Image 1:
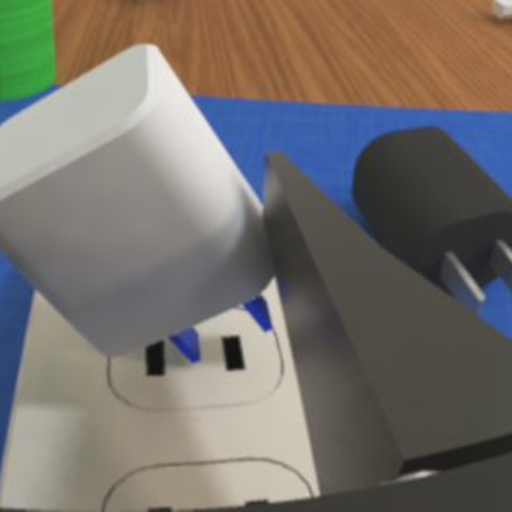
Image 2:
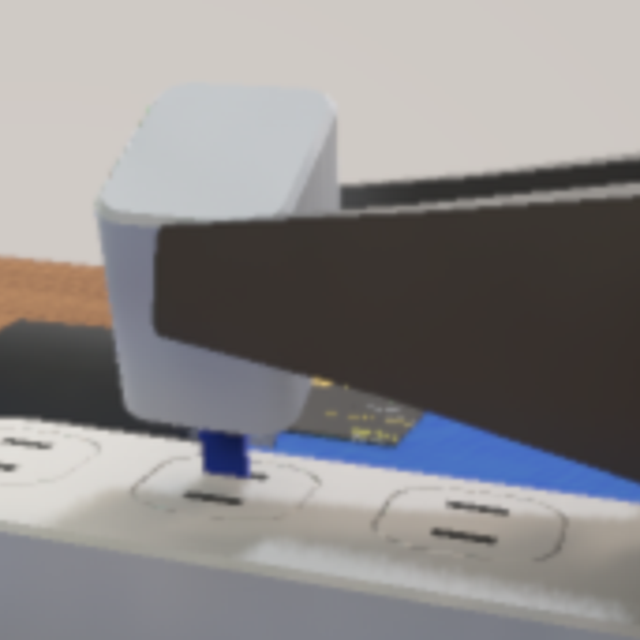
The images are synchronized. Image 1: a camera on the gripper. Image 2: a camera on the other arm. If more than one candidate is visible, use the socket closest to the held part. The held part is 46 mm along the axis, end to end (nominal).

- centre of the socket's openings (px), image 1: (194, 355)
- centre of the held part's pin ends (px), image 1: (231, 334)
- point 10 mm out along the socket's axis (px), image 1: (193, 313)
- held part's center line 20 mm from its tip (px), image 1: (165, 256)
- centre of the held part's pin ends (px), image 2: (240, 443)
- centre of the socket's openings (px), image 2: (226, 485)
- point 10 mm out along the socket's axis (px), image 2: (232, 414)
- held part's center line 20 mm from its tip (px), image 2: (231, 328)
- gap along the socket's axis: 0.0045 m
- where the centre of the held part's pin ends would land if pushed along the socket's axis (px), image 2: (237, 474)
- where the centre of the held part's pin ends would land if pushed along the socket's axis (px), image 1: (230, 352)

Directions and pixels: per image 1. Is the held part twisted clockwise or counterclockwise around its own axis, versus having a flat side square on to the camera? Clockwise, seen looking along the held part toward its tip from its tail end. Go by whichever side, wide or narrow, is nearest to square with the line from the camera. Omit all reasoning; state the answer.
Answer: clockwise

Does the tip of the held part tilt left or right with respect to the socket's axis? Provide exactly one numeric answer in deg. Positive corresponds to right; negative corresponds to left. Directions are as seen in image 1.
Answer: 28.8

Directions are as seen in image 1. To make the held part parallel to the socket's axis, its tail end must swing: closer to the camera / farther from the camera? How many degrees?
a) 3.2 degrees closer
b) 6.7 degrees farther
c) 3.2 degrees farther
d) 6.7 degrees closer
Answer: c

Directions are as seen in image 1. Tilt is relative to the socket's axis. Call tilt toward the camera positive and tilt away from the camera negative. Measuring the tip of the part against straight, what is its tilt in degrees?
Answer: -3.2°

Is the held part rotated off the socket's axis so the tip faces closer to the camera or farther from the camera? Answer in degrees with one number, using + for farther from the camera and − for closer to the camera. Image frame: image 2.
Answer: 28.3

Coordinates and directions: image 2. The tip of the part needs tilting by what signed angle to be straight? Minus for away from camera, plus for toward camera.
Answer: +28.3°
